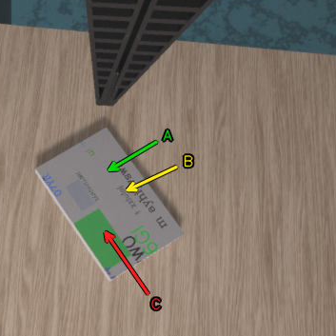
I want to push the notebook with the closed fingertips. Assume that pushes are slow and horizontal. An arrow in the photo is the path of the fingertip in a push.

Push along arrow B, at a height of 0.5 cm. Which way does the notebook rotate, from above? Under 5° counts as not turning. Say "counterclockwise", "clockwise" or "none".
none

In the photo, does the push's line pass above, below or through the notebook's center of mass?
Through it

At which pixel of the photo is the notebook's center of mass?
(107, 202)

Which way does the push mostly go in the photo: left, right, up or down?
left

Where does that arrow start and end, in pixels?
From (176, 167) to (127, 189)
